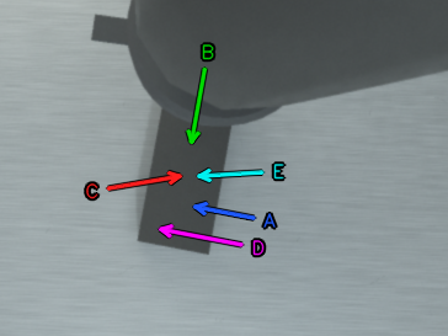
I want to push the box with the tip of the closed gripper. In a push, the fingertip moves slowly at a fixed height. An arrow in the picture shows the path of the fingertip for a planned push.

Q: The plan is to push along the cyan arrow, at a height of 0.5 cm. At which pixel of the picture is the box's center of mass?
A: (184, 177)

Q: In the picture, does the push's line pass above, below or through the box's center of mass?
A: Through it

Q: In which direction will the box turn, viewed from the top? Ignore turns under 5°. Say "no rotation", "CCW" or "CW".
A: no rotation
